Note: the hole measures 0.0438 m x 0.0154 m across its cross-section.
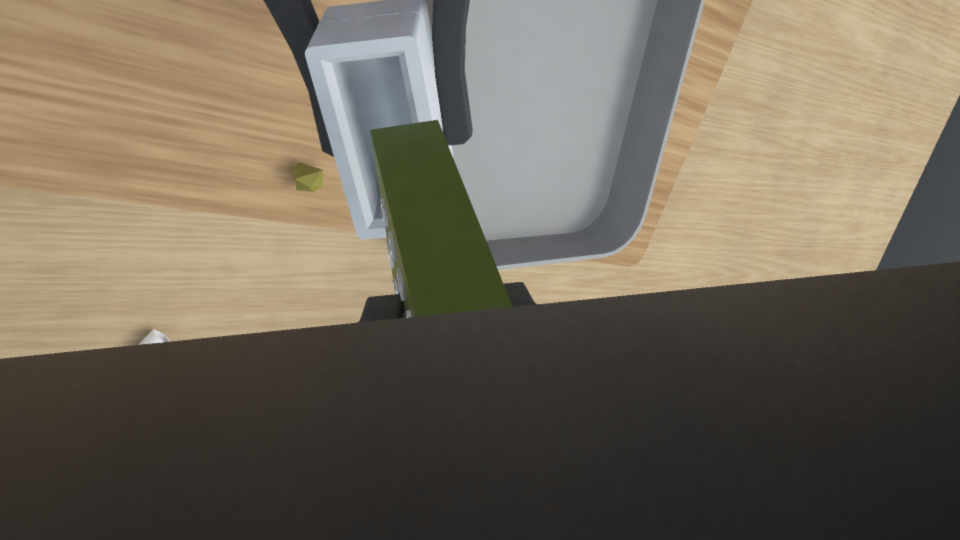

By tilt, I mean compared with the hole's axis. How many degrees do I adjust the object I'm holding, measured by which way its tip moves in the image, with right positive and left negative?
14°
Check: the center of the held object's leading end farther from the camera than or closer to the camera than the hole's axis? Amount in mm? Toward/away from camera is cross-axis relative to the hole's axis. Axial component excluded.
Farther, 5.5 mm
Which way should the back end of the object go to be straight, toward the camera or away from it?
Away from the camera, by 5°.
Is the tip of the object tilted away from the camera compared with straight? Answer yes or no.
yes
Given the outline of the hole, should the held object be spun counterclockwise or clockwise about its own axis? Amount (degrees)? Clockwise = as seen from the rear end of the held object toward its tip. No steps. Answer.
Counterclockwise, 5°
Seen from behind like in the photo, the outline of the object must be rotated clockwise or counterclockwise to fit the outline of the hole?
counterclockwise
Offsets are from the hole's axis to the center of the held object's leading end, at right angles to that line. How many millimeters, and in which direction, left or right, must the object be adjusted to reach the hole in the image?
9.6 mm, left
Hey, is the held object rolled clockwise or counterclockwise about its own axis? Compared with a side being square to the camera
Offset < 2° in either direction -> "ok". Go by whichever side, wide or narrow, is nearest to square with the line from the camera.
Clockwise
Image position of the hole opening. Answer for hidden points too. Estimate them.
[384, 147]
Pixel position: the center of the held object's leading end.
[413, 206]
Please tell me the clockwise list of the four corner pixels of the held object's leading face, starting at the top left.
[373, 130], [434, 121], [448, 270], [395, 280]
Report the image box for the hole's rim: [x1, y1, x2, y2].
[330, 59, 430, 223]
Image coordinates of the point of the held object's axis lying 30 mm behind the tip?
[436, 285]
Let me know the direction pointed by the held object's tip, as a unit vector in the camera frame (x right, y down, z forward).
[-0.22, -0.60, 0.77]
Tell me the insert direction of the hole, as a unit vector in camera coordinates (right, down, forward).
[0.03, -0.64, 0.77]
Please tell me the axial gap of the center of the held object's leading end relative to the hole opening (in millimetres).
13.4 mm
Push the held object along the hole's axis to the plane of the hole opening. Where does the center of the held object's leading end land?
[419, 174]
